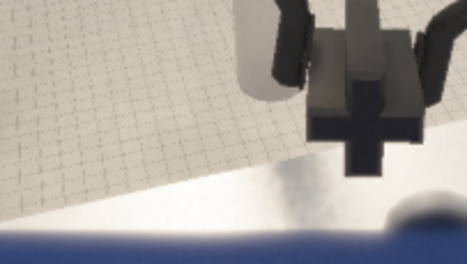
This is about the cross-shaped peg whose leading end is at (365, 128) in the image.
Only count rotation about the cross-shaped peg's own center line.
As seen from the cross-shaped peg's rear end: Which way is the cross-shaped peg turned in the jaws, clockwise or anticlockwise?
clockwise
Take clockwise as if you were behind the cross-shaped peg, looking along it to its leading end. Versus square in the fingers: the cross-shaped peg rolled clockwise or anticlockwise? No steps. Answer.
clockwise
